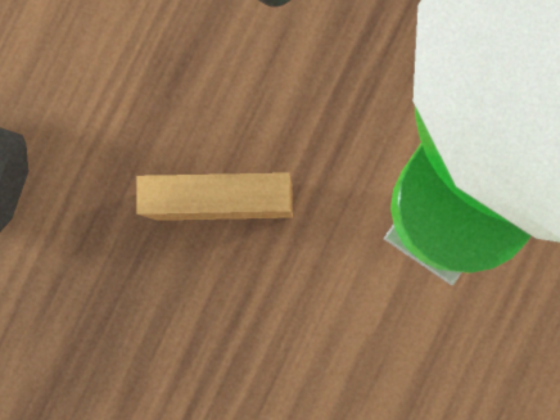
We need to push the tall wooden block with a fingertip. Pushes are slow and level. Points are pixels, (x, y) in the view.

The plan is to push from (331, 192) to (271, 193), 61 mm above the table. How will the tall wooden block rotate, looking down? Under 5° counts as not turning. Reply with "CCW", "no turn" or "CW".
no turn
